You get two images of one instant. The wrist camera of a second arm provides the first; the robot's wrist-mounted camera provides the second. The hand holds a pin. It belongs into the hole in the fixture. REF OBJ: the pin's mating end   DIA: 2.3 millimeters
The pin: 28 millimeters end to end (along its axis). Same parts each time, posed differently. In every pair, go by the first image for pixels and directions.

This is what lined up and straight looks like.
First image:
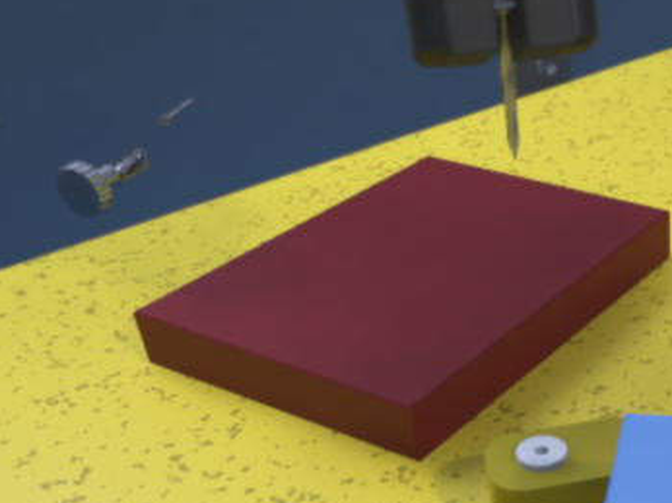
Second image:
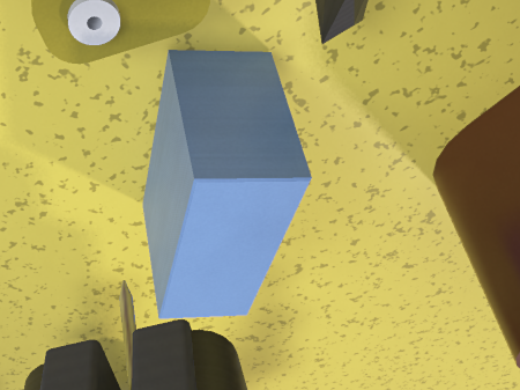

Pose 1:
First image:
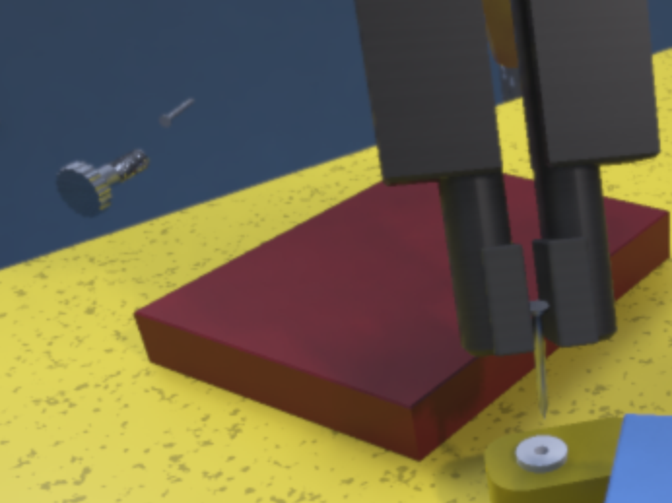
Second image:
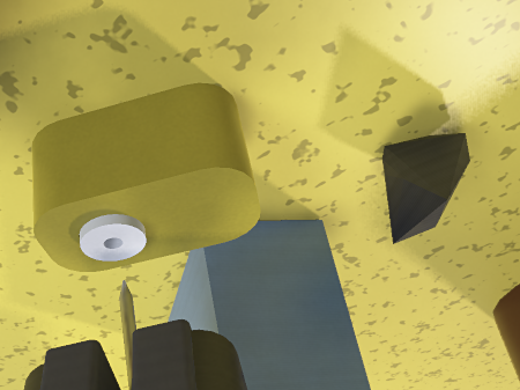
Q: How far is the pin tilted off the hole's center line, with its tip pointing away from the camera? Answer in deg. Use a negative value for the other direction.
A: -2.4
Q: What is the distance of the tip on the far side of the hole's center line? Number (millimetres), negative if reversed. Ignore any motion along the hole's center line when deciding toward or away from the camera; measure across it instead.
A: 0.7

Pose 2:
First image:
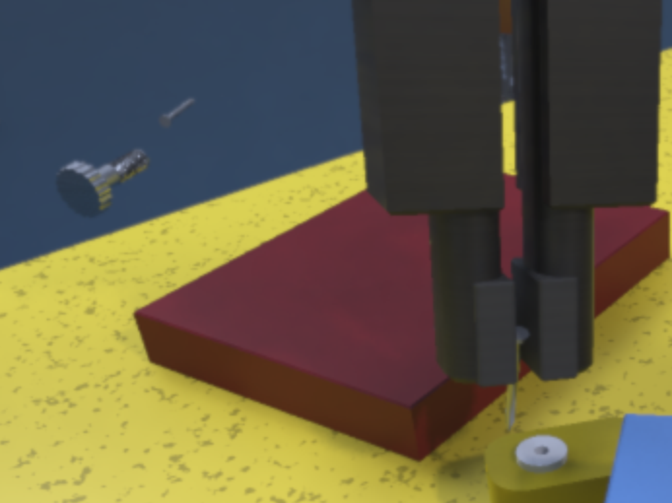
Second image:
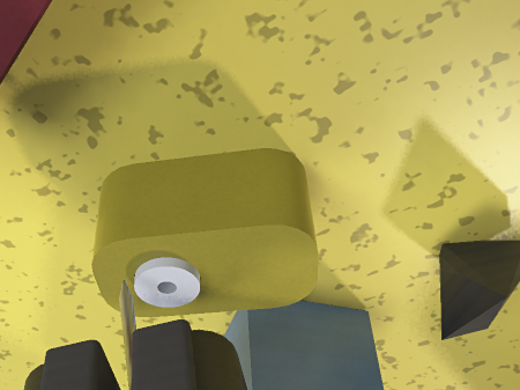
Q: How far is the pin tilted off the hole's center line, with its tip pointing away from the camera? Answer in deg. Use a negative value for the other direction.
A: 6.6
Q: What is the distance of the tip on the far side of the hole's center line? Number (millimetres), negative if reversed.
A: 5.2

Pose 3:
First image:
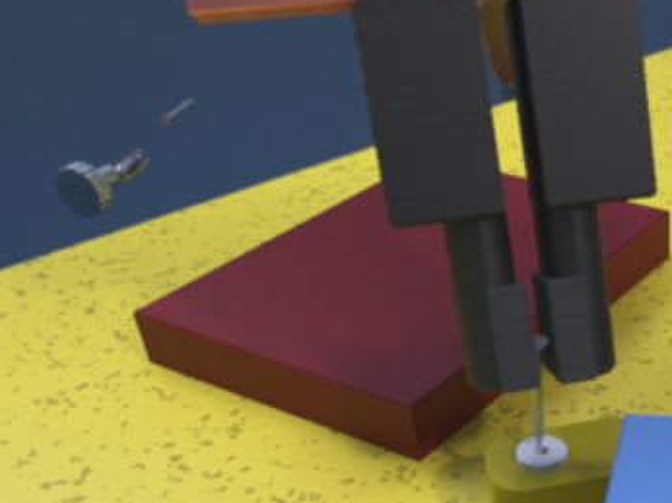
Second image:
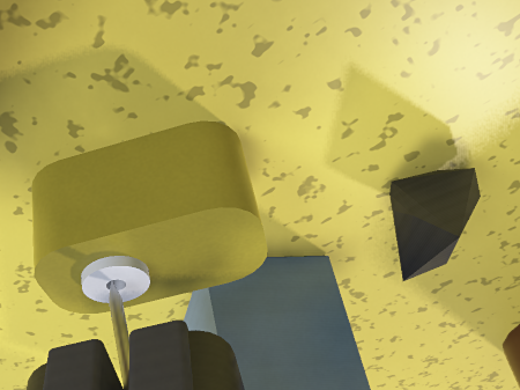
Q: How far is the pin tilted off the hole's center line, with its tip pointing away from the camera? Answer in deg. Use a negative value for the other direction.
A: 1.1
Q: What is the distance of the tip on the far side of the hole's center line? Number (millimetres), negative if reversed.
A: 1.5

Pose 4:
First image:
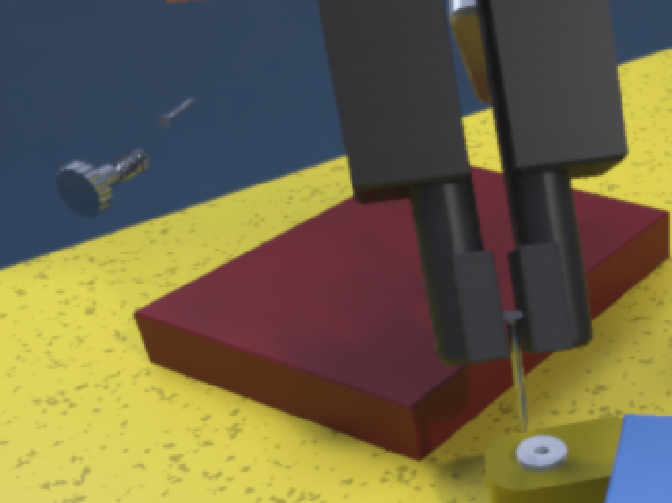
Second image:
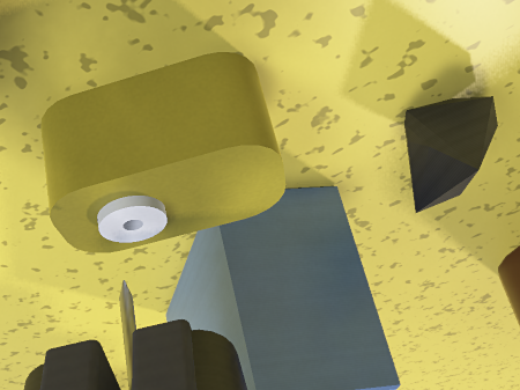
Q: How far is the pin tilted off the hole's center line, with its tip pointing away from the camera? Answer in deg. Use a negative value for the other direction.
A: -7.0
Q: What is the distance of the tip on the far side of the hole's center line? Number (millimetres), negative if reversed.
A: -3.9
